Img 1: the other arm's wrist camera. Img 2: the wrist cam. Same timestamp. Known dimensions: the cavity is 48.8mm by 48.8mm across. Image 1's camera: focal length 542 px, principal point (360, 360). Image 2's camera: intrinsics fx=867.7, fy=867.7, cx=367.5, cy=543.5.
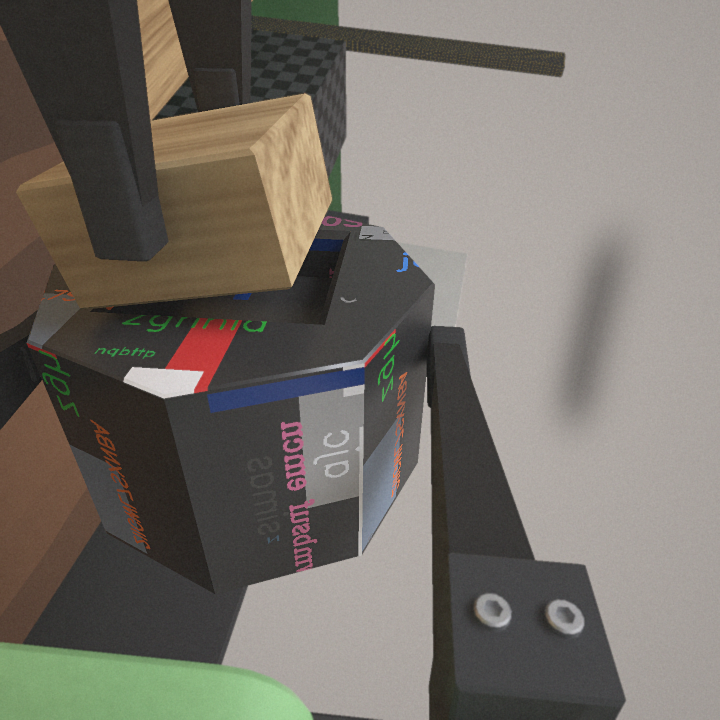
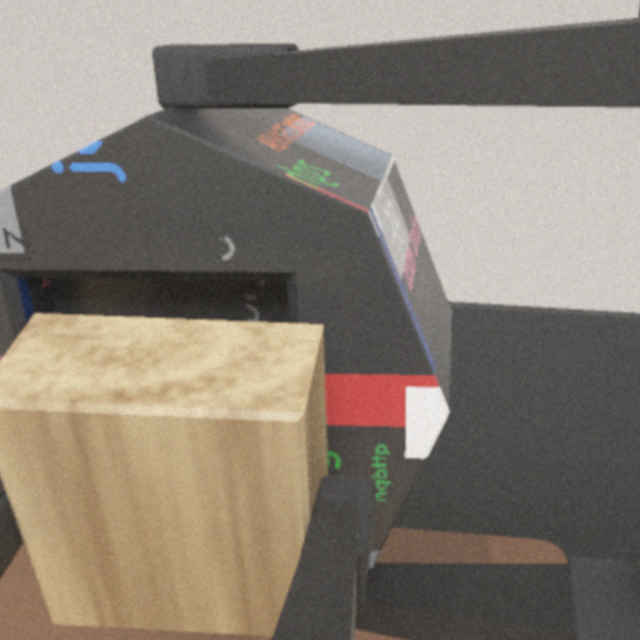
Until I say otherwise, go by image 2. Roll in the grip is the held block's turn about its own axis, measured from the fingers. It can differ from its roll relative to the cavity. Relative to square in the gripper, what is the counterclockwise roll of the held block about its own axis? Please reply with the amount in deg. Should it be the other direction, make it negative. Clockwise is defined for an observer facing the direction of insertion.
-0.1
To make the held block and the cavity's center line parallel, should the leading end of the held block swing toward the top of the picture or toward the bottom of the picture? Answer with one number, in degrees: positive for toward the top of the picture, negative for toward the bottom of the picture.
-10.5
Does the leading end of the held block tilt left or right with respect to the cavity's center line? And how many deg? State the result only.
1.2° left
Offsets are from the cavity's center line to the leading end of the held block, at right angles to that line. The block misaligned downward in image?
Yes
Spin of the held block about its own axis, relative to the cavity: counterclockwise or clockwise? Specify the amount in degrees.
2.0° clockwise
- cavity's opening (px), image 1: (238, 265)
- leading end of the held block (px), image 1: (220, 251)
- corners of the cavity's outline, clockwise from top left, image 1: (181, 226), (343, 233), (317, 319), (102, 307)
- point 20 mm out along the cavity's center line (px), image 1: (228, 188)
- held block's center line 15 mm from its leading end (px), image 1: (199, 189)
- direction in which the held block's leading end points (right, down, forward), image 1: [0.18, 0.80, 0.57]
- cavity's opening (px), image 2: (165, 412)
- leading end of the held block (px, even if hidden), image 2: (197, 435)
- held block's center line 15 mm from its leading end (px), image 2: (178, 487)
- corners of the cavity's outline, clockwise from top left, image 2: (11, 280), (285, 283), (300, 527), (65, 519)
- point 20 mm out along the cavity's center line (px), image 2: (131, 459)
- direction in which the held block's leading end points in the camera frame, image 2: [0.07, -0.67, 0.74]
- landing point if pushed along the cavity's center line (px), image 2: (207, 419)
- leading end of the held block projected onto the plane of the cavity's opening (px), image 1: (225, 279)
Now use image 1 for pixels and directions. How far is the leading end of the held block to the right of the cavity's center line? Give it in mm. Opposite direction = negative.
-4
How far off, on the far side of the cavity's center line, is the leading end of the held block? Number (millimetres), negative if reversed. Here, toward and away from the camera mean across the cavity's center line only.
-7
